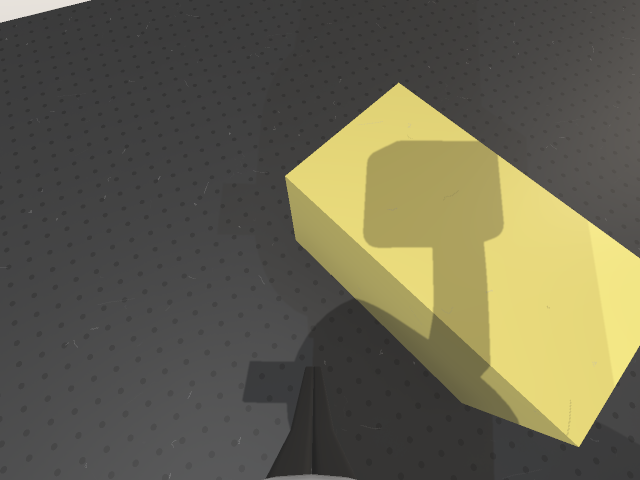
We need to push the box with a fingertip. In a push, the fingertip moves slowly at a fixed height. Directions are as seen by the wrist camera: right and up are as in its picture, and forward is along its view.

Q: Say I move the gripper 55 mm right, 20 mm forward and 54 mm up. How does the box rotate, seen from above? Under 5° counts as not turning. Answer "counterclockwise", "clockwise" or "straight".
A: clockwise

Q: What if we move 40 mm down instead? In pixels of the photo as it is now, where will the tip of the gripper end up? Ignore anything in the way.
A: [313, 457]

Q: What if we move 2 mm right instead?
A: [317, 371]
